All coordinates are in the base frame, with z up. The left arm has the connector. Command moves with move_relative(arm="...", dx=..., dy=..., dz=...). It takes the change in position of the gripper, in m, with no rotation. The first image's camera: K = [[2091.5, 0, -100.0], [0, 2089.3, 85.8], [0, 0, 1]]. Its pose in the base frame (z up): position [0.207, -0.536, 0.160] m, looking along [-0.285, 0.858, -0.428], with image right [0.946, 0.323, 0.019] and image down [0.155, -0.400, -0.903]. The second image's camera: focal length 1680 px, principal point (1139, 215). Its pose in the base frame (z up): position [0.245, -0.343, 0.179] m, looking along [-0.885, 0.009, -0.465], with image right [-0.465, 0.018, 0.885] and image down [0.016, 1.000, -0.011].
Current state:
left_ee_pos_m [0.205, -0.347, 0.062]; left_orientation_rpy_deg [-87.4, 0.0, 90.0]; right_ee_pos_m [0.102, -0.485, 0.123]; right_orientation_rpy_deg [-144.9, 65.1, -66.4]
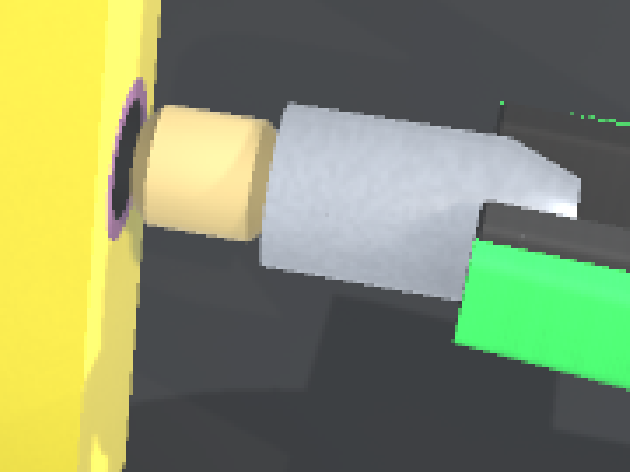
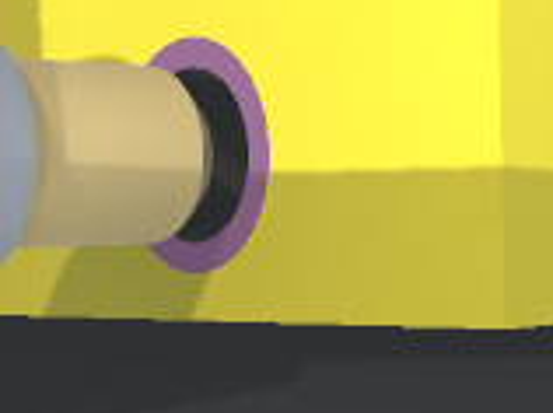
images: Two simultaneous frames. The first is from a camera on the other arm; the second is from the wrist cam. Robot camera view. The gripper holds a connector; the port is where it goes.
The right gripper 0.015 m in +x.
move_relative(arm="right", dx=0.015, dy=0.000, dz=0.000)
